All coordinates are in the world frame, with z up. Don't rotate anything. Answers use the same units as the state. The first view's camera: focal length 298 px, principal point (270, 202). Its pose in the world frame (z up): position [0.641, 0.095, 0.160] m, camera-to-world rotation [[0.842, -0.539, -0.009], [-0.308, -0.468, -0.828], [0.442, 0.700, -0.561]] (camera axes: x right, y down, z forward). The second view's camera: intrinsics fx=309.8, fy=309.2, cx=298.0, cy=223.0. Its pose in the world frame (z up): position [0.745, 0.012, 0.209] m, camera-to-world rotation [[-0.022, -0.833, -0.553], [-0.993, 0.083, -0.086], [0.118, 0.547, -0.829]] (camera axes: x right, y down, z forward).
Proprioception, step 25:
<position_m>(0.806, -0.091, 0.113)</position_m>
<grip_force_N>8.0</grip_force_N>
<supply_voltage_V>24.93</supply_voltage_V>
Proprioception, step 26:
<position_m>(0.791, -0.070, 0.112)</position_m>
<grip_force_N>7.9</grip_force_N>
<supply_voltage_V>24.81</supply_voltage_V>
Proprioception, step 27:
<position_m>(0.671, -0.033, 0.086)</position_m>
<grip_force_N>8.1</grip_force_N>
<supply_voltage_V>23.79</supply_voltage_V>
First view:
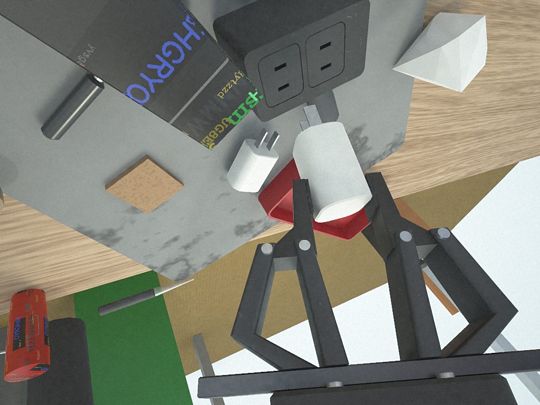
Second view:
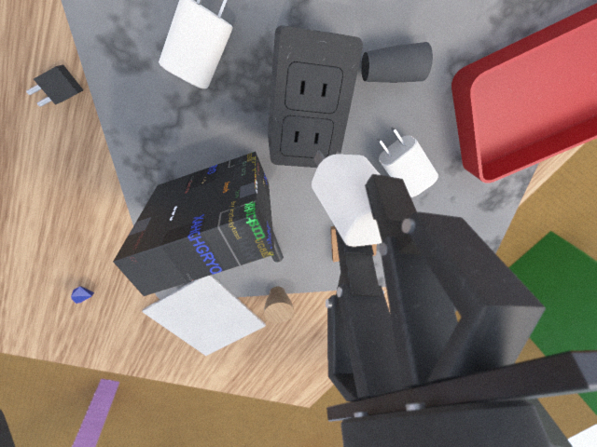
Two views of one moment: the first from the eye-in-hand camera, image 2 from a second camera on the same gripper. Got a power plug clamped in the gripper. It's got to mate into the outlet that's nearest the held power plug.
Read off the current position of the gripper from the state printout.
(0.671, -0.033, 0.086)
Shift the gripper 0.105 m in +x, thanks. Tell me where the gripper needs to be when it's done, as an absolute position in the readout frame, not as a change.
(0.776, -0.033, 0.086)
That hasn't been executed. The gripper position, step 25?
(0.806, -0.091, 0.113)
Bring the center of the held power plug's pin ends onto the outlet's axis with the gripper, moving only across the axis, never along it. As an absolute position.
(0.673, -0.026, 0.086)
